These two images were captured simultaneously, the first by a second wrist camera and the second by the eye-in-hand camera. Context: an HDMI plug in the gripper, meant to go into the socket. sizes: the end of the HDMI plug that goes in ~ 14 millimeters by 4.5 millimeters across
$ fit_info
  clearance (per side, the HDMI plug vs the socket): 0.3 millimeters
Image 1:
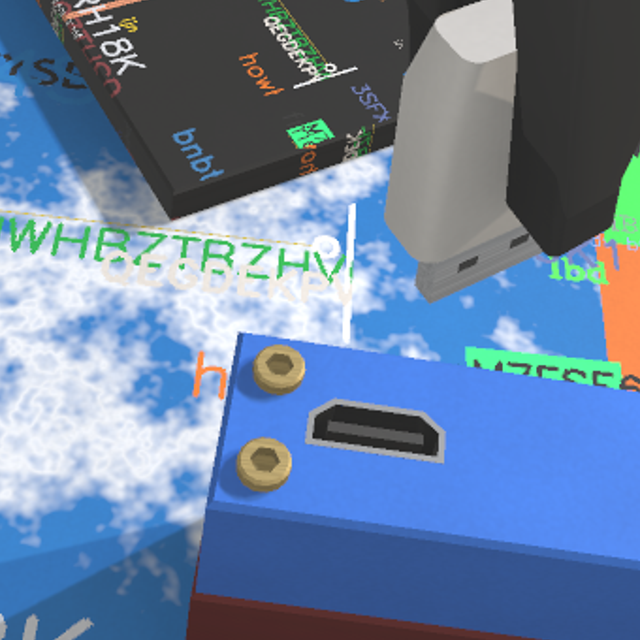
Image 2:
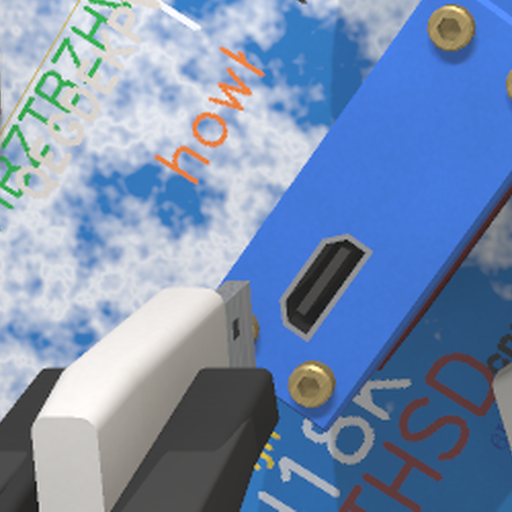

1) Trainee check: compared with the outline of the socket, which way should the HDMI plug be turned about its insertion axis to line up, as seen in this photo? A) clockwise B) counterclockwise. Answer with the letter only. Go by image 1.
A
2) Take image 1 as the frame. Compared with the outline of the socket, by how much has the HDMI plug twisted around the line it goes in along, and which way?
Anticlockwise, 36°.
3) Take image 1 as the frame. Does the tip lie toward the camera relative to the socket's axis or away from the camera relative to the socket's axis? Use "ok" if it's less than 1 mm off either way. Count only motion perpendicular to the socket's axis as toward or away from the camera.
away
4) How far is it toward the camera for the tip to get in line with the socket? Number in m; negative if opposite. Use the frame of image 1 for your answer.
0.003
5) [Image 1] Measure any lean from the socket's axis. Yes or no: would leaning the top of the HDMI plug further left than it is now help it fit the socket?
no
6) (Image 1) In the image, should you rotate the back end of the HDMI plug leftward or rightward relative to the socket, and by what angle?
Rightward, 3°
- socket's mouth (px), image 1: [376, 429]
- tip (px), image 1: [475, 263]
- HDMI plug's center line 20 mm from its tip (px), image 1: [505, 125]
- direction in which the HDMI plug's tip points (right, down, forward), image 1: [-0.11, 0.68, 0.73]
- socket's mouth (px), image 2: [320, 283]
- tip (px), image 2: [235, 337]
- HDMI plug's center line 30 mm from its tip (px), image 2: [90, 479]
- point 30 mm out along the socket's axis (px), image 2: [223, 379]
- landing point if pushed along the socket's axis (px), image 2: [333, 245]
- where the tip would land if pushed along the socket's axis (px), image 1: [423, 423]
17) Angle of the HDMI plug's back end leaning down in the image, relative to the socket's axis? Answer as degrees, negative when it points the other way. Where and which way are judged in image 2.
3
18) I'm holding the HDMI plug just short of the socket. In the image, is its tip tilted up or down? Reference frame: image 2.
Up
